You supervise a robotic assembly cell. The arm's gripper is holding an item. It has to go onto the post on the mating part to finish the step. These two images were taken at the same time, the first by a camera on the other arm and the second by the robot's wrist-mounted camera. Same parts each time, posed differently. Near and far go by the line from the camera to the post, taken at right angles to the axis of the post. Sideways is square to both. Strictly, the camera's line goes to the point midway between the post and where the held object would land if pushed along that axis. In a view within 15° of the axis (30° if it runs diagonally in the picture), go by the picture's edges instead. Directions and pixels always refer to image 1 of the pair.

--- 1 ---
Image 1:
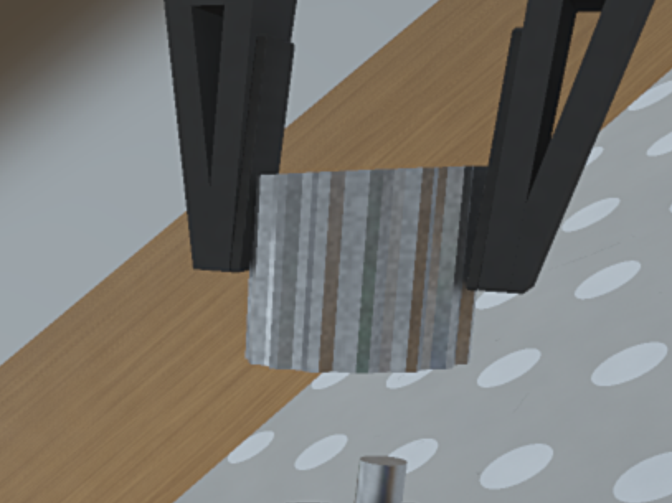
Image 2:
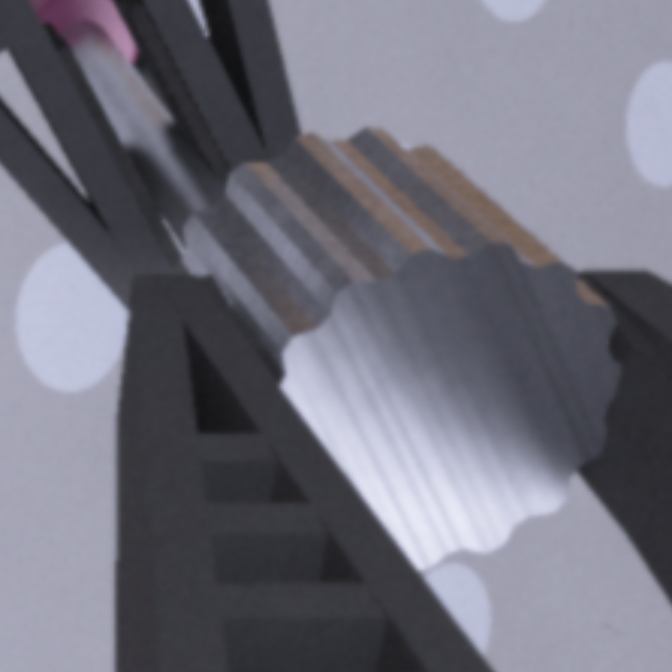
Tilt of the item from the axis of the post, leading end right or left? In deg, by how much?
2 deg right

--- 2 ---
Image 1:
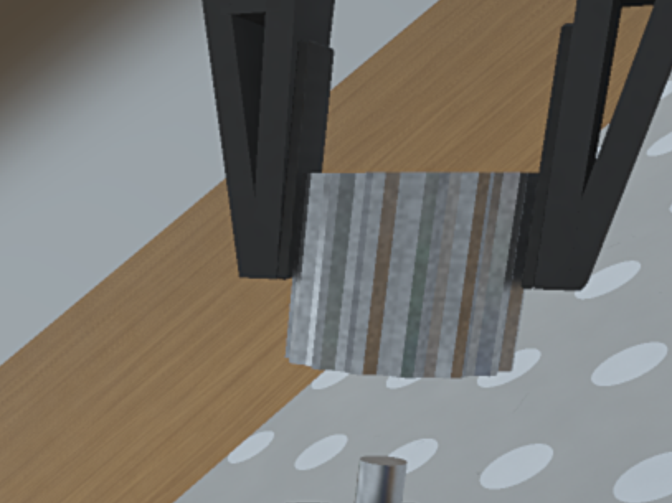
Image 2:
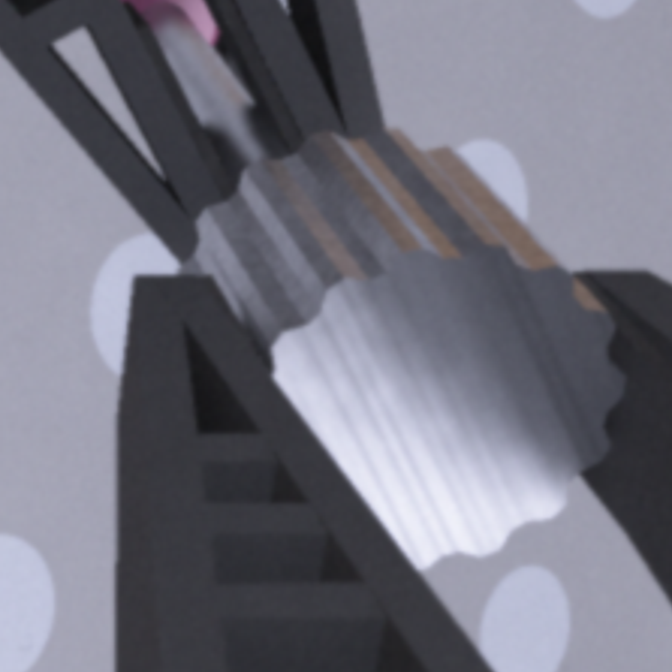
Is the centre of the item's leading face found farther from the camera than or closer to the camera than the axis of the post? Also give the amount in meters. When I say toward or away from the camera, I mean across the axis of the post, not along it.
0.0000 m
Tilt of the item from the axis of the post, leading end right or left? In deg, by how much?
0 deg

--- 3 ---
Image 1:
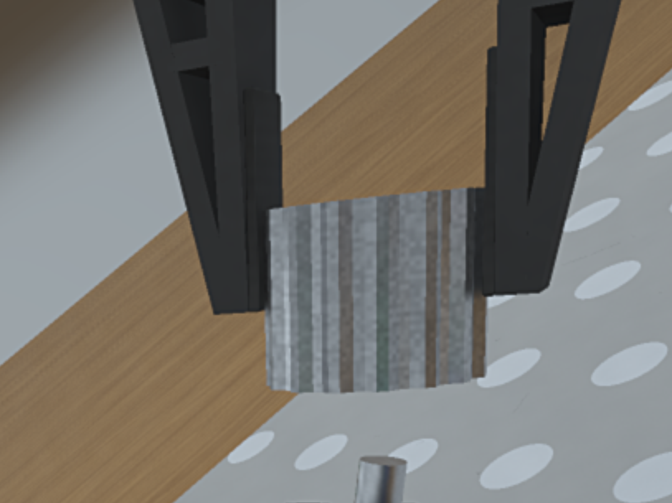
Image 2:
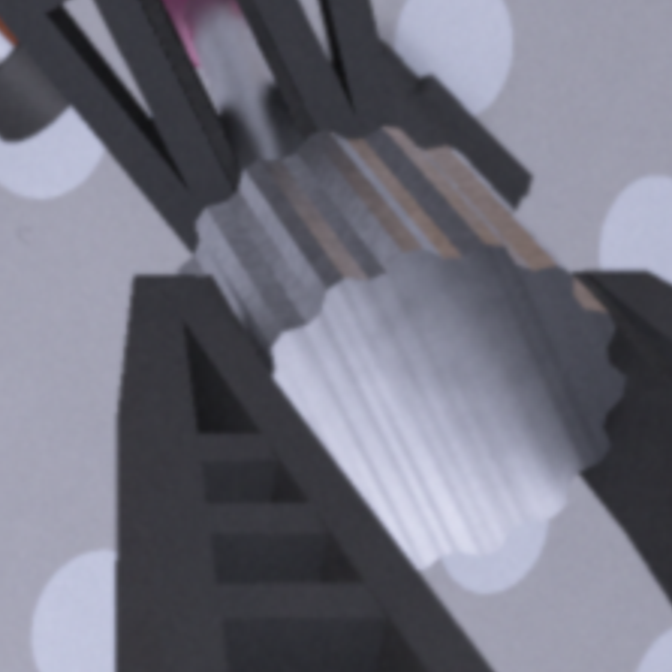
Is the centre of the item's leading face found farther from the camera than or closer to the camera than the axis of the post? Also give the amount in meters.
0.0034 m farther
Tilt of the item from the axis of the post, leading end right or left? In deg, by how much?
7 deg right

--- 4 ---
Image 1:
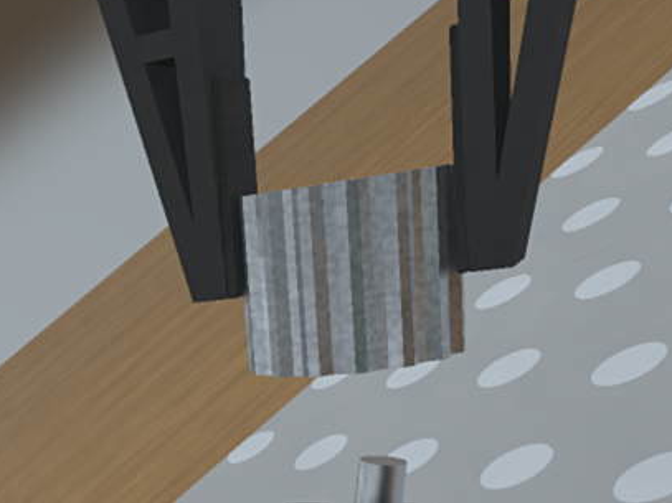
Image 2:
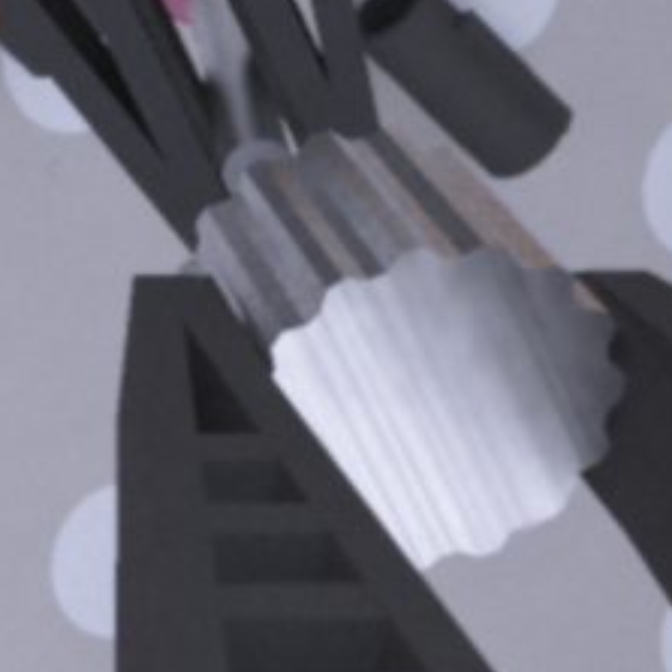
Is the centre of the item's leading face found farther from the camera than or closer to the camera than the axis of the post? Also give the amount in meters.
0.0044 m farther
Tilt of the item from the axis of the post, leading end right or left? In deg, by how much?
9 deg right

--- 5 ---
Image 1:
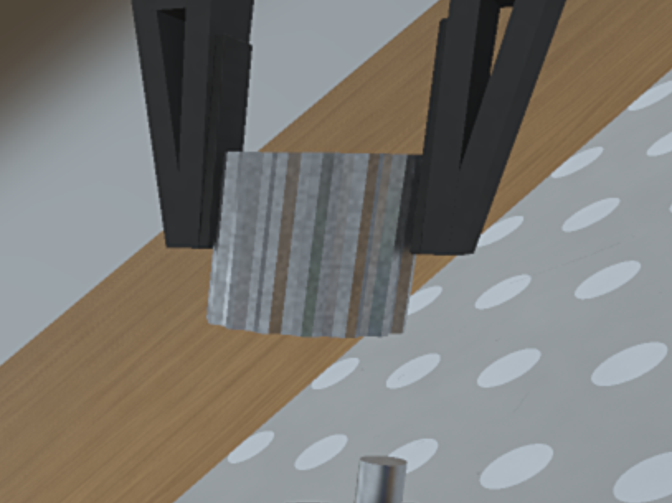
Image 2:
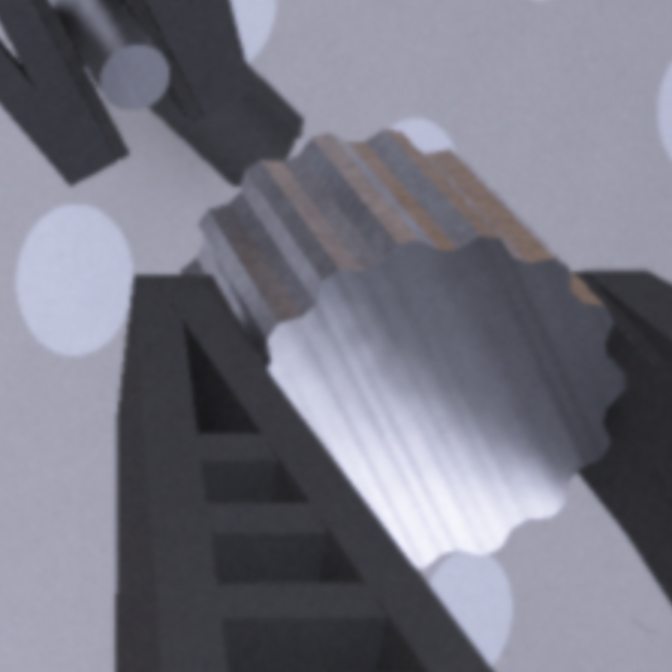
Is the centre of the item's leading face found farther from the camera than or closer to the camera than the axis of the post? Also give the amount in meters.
0.0133 m farther
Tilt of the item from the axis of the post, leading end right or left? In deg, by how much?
1 deg left
